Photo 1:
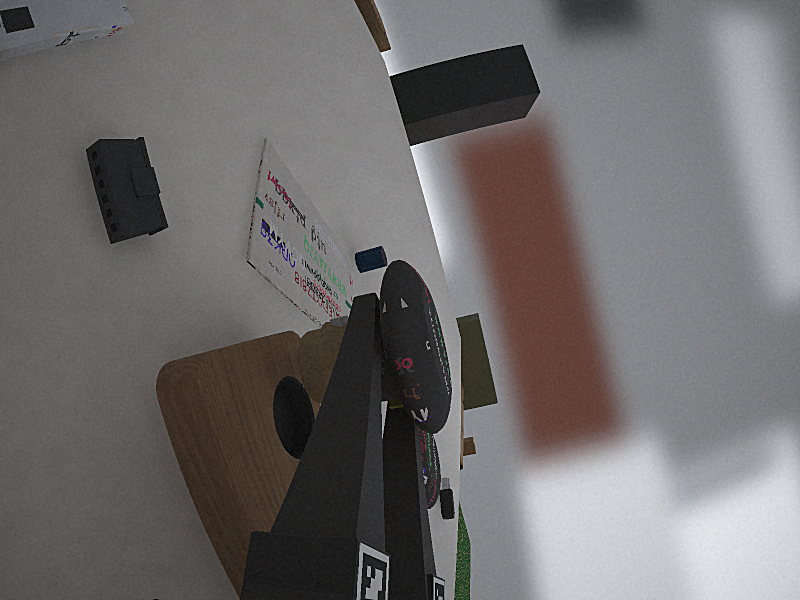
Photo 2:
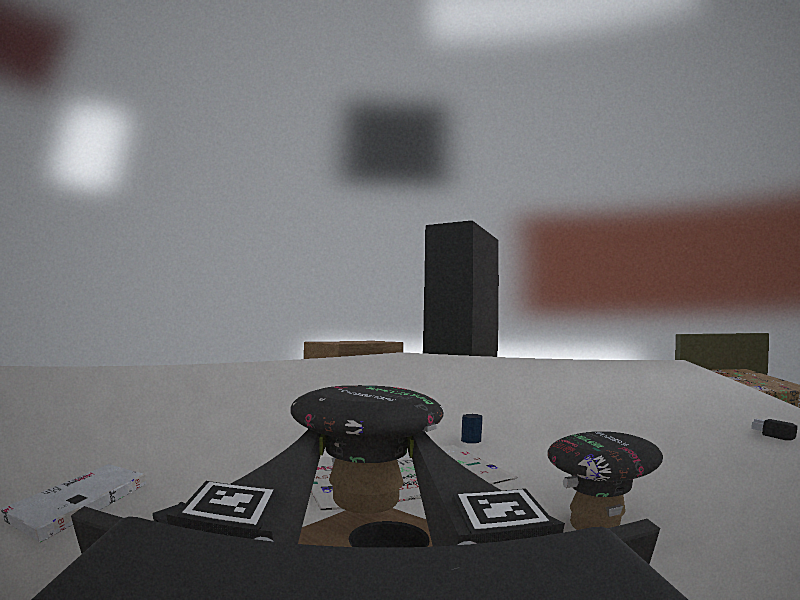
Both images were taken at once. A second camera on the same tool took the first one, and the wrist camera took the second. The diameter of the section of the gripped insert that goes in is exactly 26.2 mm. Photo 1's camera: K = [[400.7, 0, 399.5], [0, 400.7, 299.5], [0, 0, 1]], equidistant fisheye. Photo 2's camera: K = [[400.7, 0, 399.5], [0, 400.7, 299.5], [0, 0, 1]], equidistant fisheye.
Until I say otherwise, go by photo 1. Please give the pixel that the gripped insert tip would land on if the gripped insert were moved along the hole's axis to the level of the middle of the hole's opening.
[289, 373]
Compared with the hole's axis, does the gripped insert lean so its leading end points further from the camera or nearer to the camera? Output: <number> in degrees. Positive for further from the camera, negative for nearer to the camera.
0
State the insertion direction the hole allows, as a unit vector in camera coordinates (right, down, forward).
[-0.95, 0.23, 0.18]
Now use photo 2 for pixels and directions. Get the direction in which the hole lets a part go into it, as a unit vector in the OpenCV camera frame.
[-0.03, 1.00, -0.07]
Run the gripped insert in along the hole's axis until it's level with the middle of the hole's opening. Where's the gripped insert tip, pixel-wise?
[365, 522]
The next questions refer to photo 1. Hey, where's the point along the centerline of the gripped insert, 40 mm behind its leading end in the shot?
[425, 344]
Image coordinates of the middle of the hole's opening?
[295, 417]
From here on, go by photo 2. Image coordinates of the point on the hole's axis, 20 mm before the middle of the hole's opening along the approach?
[390, 492]
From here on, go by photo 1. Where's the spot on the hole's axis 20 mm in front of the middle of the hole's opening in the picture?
[347, 409]
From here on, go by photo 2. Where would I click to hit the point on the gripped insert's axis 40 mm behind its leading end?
[367, 404]
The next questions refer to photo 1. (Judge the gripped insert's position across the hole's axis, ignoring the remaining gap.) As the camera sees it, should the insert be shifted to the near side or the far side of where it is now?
the near side
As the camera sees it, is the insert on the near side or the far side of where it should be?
the far side
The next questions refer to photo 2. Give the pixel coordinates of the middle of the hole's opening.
[389, 538]
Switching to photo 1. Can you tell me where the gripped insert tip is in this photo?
[314, 368]
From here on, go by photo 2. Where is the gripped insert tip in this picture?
[366, 500]
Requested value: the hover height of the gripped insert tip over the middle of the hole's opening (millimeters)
10.4 mm
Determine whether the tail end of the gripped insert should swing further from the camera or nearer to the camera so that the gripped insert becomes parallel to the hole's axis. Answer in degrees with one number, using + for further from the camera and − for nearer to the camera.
0
